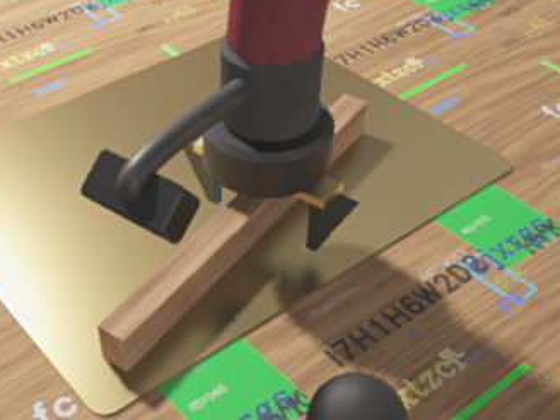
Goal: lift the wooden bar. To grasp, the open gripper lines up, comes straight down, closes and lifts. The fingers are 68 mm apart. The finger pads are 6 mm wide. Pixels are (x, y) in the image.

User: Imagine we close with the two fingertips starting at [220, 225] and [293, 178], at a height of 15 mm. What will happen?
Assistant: A finger hits the wooden bar on the way in.
